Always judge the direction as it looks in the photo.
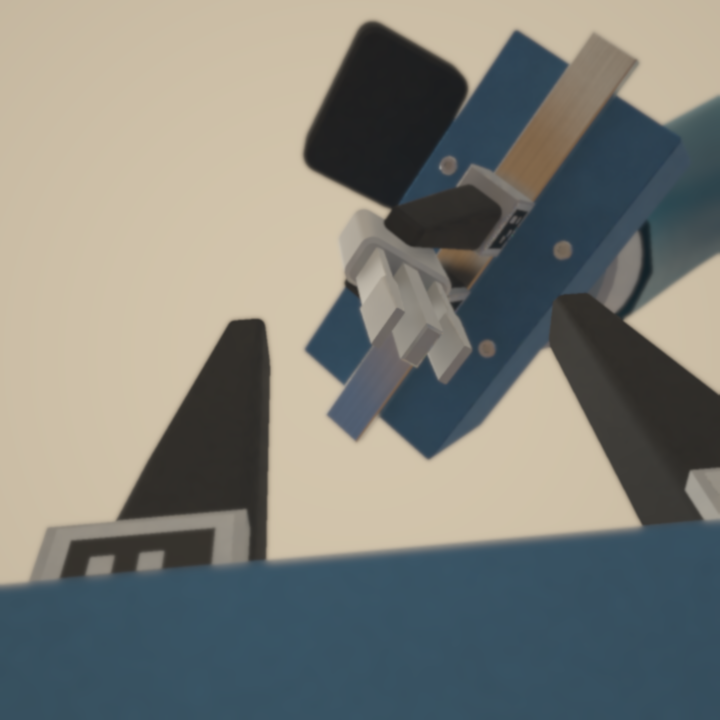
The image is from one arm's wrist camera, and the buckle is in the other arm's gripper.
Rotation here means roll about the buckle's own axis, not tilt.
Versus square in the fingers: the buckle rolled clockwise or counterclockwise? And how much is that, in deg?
clockwise, 0.4°
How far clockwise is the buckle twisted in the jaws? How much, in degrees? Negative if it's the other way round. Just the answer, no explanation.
0.4
